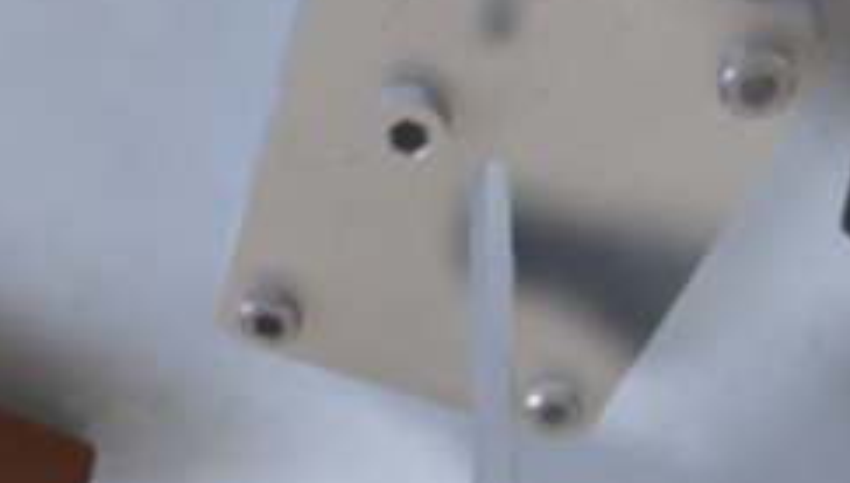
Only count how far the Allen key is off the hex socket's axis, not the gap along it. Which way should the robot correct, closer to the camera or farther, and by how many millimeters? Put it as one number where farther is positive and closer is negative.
+2.8 mm

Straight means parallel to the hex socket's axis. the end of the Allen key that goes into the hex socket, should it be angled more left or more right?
right

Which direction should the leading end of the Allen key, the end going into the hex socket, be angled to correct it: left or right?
right

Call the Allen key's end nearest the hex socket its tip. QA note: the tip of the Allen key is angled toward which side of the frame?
Left

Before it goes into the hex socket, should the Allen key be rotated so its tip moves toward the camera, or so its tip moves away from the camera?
It should be rotated so its tip moves toward the camera.

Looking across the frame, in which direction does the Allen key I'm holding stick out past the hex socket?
To the right.

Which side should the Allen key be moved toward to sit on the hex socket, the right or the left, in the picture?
left

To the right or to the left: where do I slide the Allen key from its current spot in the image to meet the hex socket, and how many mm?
To the left, 7.3 mm
